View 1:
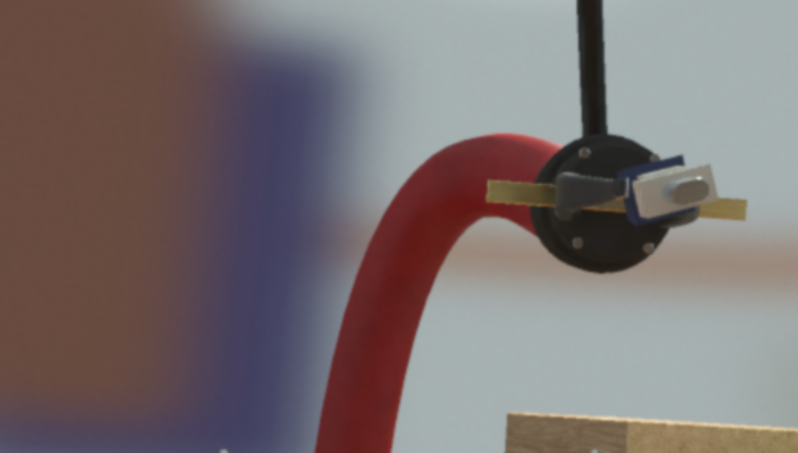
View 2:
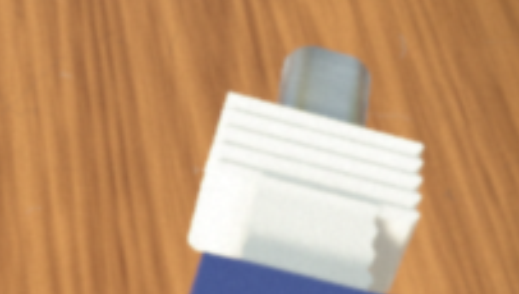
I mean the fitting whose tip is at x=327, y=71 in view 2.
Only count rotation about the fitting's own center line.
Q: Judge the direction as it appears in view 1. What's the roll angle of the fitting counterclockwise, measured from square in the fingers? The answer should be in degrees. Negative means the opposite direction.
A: 19
